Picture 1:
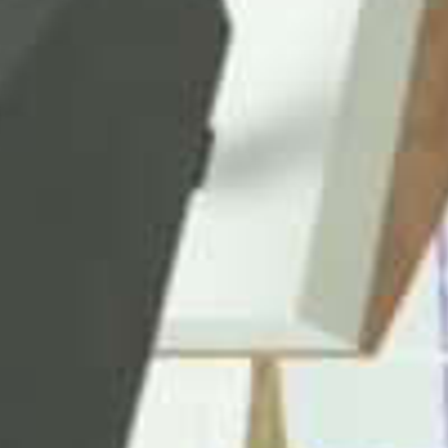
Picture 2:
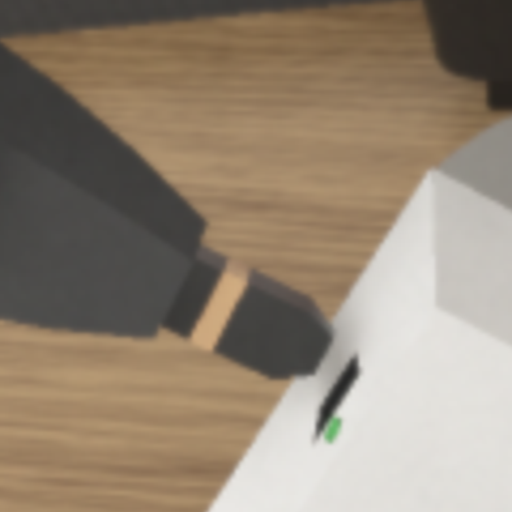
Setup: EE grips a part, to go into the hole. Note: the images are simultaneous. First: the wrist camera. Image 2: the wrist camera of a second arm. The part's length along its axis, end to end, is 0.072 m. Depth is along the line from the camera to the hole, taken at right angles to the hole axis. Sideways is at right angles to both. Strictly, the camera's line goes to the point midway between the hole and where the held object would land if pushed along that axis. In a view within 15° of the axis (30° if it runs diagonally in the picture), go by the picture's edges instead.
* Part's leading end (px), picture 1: (187, 174)
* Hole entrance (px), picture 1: (185, 159)
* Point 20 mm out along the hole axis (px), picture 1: (65, 86)
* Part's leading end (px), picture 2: (325, 350)
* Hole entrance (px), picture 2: (336, 395)
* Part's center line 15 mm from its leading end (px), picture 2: (139, 261)
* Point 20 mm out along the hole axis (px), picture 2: (91, 273)
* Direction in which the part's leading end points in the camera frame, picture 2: [0.88, 0.41, 0.22]
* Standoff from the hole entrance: 2.1 mm
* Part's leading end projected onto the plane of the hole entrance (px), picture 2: (350, 363)
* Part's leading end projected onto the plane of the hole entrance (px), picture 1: (197, 180)
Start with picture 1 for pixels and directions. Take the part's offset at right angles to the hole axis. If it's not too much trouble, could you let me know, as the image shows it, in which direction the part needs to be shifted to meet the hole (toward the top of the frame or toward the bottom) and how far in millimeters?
Toward the top of the frame, 1.0 mm
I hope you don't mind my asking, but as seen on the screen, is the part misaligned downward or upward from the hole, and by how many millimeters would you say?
Downward, 1.0 mm
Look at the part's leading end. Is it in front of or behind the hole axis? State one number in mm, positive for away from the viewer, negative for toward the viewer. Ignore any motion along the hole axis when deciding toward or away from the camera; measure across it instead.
-2.4
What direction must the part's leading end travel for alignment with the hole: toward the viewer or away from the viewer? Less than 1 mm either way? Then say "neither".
Away
